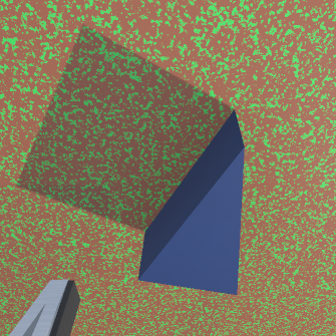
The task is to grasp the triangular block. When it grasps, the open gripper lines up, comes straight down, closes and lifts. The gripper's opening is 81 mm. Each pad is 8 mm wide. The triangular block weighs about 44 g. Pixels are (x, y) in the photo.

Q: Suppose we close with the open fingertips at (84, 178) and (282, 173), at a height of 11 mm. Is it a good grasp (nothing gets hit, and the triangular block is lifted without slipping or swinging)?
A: Yes.
